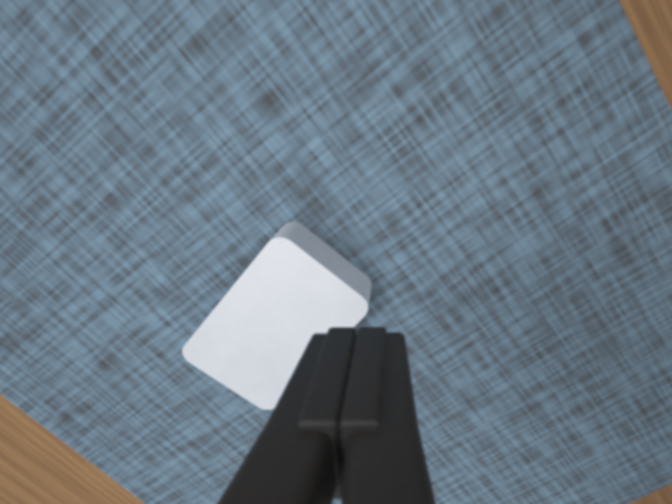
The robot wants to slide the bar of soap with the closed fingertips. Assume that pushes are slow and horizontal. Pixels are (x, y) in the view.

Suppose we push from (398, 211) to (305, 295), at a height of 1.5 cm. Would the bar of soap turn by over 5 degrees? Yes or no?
No
